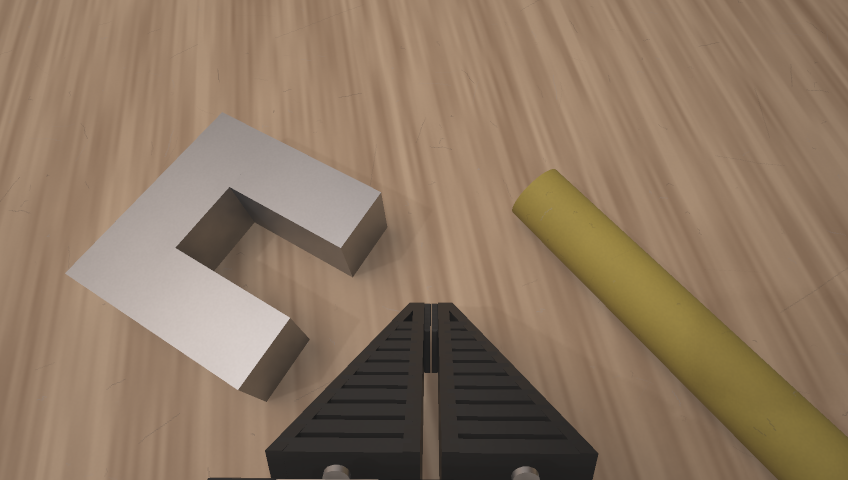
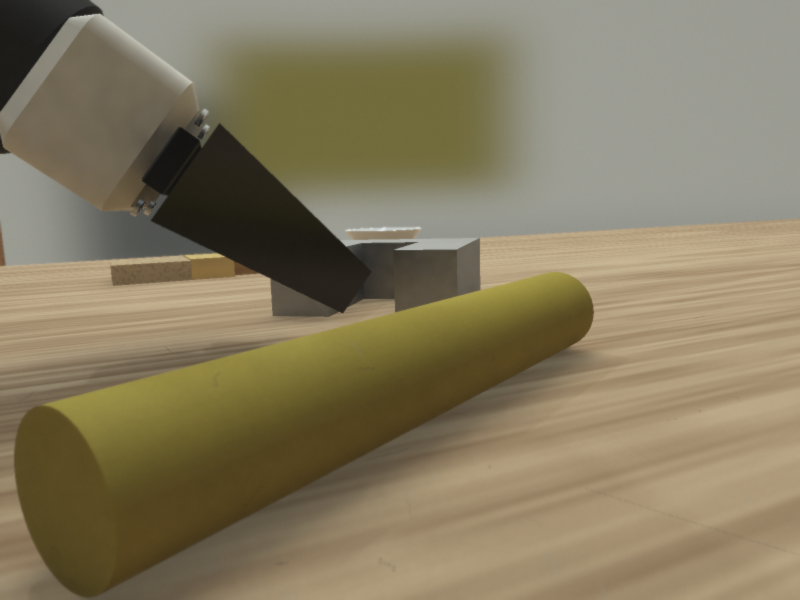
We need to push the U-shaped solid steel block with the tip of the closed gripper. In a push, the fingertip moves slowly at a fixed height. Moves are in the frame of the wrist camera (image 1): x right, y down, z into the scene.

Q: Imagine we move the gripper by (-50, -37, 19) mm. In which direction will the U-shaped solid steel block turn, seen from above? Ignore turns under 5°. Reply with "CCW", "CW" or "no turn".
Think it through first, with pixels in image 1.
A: The push goes from (431, 323) to (291, 212).
In image 1, it goes mostly left.
The center of mass is at (234, 243). Projected to the push's height, it's at (231, 239).
The push's line passes above the center of mass.
Pushing left, above the center of mass, turns it counterclockwise.
Answer: CCW

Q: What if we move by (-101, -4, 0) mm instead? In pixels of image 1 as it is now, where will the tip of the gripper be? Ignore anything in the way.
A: (115, 310)

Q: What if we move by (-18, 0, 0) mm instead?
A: (374, 323)

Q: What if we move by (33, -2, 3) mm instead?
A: (532, 315)

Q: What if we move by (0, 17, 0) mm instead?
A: (431, 376)
